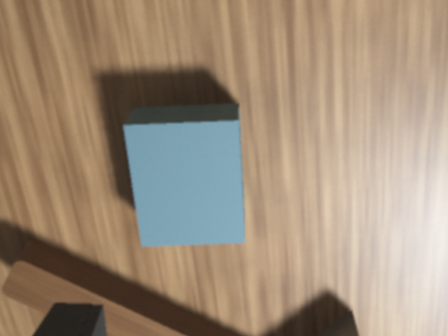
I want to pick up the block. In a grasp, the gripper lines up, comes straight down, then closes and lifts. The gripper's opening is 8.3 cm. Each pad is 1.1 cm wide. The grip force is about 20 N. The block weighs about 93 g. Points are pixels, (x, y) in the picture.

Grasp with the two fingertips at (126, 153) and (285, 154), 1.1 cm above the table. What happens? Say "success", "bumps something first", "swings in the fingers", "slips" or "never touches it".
success
